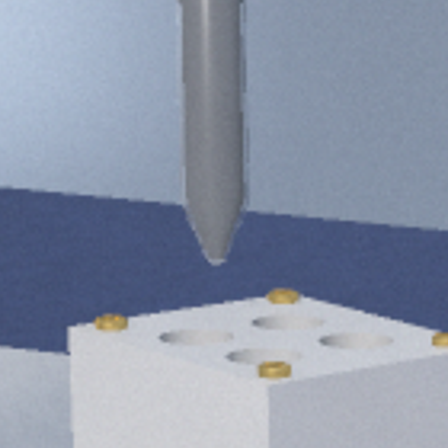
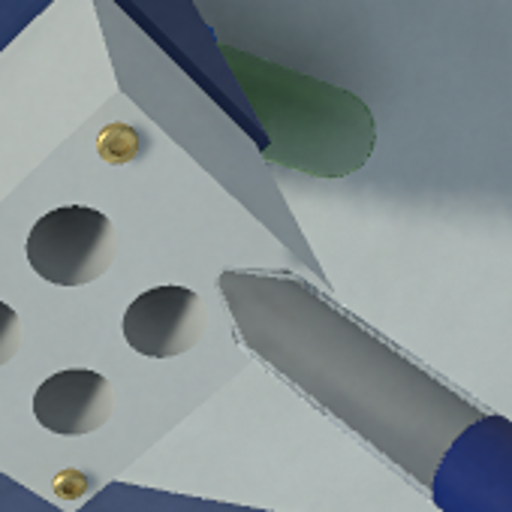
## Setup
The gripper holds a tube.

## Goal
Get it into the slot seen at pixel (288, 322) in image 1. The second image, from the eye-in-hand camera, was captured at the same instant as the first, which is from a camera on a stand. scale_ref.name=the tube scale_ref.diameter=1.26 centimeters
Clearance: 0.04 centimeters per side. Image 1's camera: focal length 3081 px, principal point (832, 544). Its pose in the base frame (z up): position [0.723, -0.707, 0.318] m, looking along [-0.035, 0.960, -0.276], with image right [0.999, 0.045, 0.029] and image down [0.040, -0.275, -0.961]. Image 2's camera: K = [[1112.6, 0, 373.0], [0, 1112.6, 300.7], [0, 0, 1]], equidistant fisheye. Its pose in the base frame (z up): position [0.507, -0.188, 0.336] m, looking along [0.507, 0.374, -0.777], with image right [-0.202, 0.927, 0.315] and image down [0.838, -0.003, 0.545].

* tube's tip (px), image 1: (216, 261)
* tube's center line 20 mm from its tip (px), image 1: (214, 155)
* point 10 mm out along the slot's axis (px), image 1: (286, 268)
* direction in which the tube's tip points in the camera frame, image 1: [0.04, 0.99, -0.10]
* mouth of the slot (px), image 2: (165, 322)
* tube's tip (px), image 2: (222, 277)
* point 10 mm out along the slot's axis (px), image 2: (177, 360)
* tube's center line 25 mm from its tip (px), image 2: (334, 360)
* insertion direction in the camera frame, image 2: [-0.32, -0.55, 0.78]
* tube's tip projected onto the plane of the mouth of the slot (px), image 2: (209, 241)
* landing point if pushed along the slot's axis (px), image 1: (217, 314)
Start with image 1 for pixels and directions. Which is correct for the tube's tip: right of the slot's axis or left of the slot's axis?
left
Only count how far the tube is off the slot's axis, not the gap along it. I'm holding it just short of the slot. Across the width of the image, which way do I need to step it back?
To the right.
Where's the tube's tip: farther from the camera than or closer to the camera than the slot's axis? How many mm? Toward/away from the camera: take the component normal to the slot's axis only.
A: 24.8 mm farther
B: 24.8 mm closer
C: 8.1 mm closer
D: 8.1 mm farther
D
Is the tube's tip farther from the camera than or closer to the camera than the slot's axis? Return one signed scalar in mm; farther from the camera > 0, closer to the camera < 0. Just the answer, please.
+8.1
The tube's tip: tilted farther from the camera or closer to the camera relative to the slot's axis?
closer
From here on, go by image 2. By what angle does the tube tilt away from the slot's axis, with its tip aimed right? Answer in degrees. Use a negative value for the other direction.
-22
